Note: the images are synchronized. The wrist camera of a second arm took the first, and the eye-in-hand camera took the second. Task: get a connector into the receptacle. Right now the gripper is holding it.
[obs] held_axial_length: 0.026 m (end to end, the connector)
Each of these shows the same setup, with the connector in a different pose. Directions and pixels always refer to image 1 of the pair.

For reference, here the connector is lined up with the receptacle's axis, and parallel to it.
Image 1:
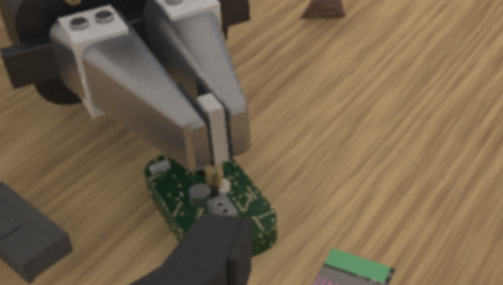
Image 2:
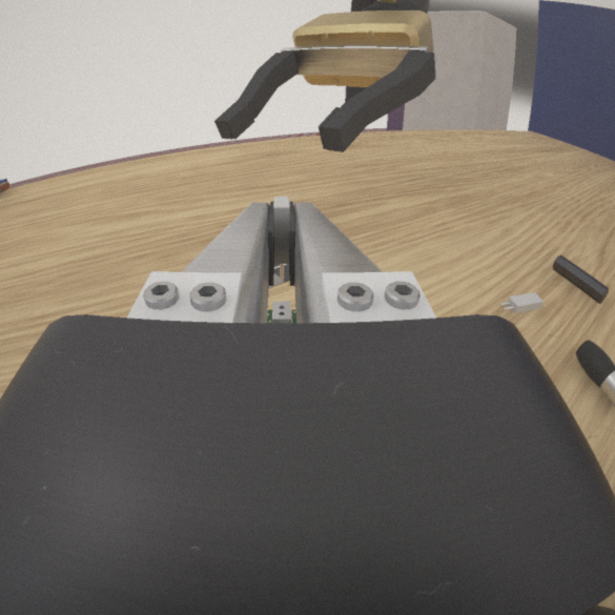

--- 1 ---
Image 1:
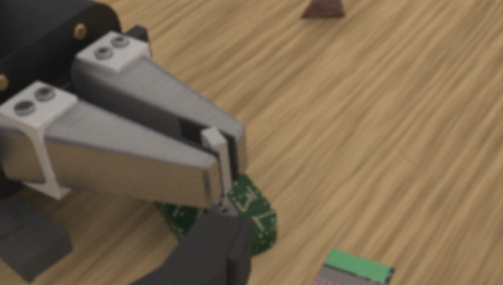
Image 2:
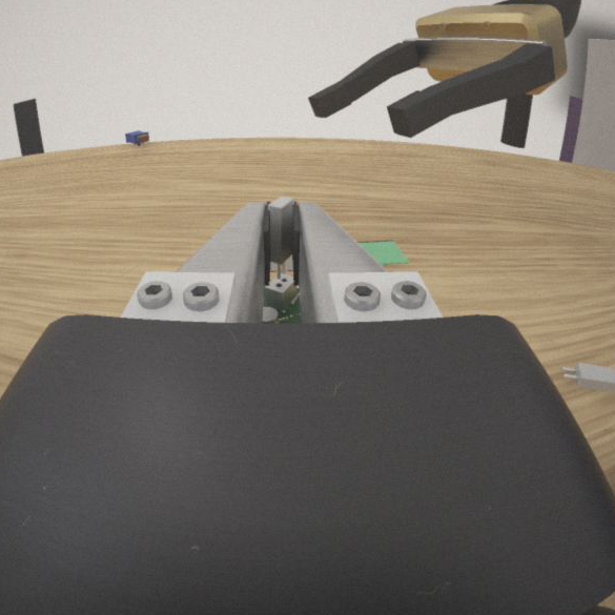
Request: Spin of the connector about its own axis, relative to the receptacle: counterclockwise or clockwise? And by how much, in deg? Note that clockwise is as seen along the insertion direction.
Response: 0.0°

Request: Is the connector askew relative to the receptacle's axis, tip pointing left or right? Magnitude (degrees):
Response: Right, 0.3°

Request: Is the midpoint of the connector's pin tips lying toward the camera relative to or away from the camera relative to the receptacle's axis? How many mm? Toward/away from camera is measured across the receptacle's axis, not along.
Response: Away, 0.1 mm

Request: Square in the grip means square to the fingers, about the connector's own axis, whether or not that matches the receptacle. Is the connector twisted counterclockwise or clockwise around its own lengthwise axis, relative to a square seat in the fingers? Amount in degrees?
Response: Clockwise, 29.5°
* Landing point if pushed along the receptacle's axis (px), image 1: (222, 206)
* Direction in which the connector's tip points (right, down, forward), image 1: [0.00, 0.74, 0.67]

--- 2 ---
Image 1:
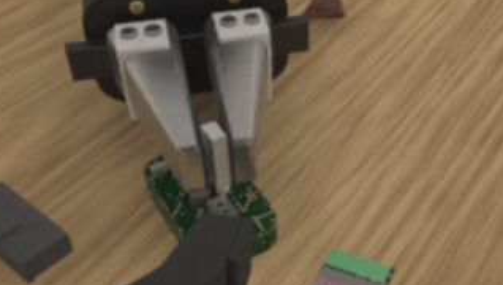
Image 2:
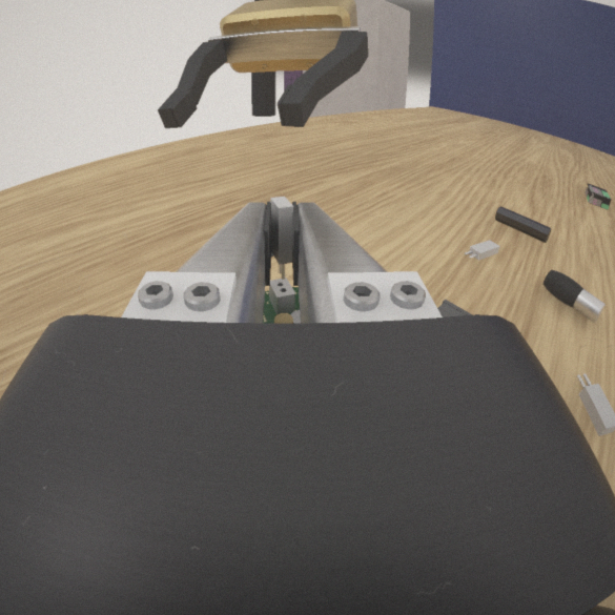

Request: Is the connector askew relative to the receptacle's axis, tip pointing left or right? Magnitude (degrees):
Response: Right, 0.1°

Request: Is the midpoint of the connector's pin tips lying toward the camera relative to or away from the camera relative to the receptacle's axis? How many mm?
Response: Away, 0.1 mm
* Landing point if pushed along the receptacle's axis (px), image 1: (222, 206)
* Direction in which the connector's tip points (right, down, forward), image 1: [-0.01, 0.75, 0.67]

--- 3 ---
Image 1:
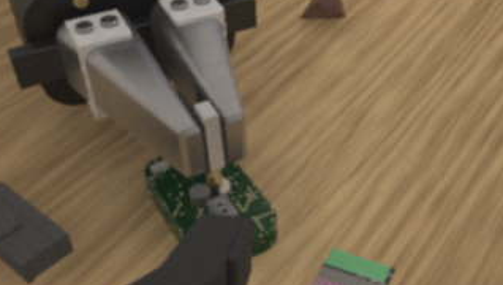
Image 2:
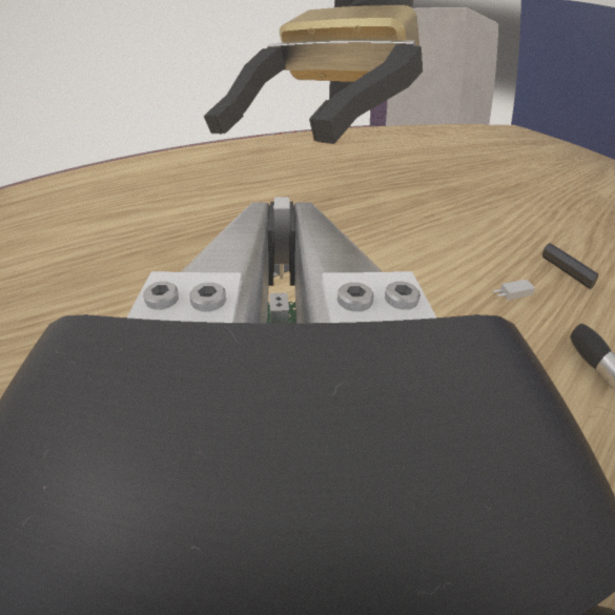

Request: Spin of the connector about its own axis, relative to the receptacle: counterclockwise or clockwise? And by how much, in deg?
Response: Clockwise, 2.9°

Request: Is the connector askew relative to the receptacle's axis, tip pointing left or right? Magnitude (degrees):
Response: Right, 0.6°

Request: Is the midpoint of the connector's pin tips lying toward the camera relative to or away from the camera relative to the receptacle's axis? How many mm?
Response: Away, 0.4 mm

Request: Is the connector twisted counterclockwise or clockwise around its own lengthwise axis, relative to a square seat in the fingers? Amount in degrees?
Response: 0.0°
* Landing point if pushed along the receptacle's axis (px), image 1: (218, 206)
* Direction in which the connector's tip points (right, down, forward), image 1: [0.01, 0.76, 0.65]
